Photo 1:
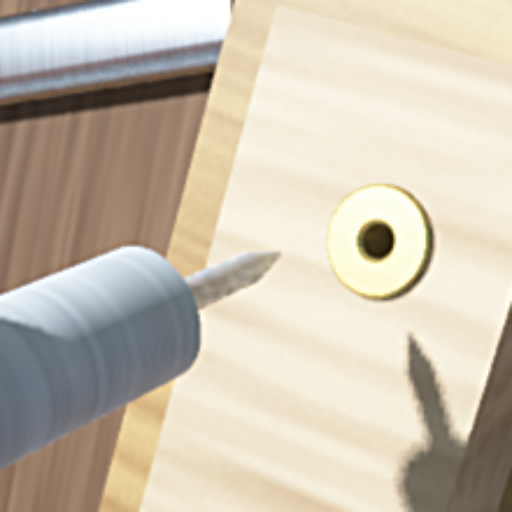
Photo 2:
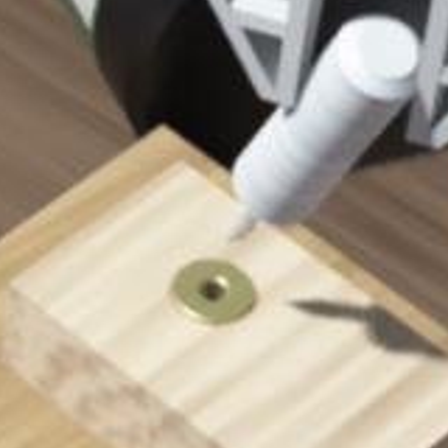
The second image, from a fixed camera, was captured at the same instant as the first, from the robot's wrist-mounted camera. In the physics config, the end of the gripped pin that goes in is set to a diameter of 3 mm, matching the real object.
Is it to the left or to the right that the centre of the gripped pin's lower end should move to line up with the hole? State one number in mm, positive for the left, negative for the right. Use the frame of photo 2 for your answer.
1.0
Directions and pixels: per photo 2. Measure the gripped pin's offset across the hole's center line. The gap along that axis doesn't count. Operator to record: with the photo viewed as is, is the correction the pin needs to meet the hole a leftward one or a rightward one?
Leftward
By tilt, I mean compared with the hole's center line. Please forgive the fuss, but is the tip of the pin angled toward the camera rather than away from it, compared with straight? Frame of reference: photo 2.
No
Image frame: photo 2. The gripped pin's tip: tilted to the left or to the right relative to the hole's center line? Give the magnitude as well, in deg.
left, 16 deg
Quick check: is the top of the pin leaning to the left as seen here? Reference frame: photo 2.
No.
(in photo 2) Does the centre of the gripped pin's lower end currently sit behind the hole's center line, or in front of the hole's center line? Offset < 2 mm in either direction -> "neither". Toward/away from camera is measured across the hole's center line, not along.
in front
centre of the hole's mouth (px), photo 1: (376, 241)
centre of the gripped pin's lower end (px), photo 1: (280, 254)
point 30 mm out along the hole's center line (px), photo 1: (216, 213)
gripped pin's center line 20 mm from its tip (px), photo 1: (134, 320)
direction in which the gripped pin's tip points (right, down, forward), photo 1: [0.54, -0.36, 0.76]
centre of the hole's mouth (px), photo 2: (213, 288)
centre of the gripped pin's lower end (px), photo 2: (228, 242)
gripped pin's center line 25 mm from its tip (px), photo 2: (293, 163)
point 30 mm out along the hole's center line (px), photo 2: (237, 134)
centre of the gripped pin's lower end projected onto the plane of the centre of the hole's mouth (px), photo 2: (217, 310)
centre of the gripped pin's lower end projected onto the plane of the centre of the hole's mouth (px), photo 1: (345, 262)
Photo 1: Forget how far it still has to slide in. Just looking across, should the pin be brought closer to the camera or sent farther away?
closer
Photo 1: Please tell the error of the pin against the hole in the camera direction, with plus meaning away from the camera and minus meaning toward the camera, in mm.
+3.1 mm
